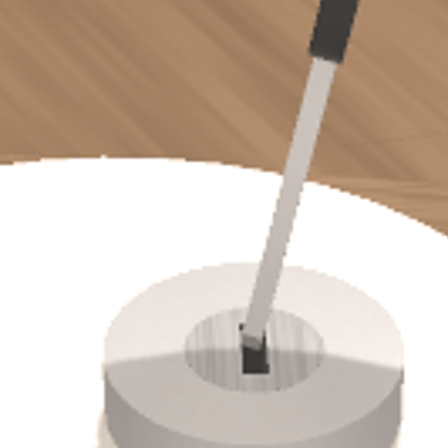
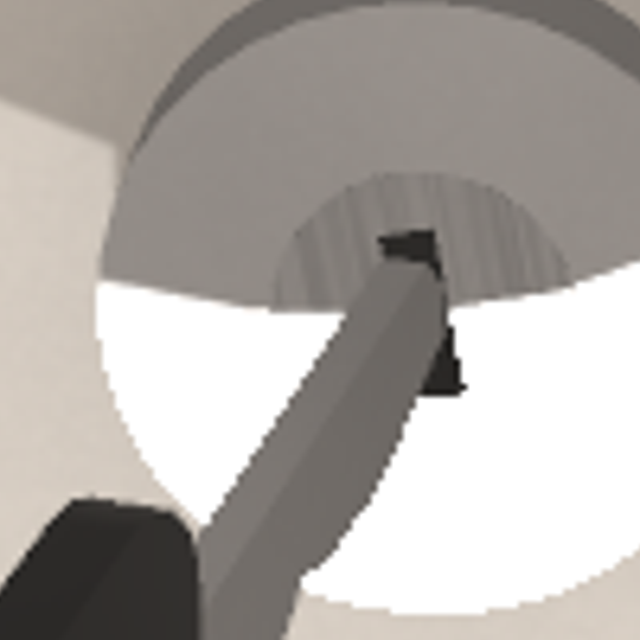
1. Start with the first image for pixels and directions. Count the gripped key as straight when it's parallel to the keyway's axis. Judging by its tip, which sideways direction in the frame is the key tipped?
Left
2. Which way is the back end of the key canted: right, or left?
It's canted right.
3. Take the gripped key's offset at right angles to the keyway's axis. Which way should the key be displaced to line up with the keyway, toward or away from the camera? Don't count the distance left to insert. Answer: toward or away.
away
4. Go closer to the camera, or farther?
Farther.
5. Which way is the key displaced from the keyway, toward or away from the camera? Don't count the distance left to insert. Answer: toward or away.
toward
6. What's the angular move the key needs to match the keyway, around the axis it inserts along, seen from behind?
12 degrees counterclockwise
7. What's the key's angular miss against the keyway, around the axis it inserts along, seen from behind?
12 degrees clockwise
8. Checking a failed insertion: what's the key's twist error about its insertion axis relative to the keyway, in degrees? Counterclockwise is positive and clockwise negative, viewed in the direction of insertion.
-12°
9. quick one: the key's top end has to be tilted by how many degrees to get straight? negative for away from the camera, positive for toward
+2°
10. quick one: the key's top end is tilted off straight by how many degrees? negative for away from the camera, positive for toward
-2°
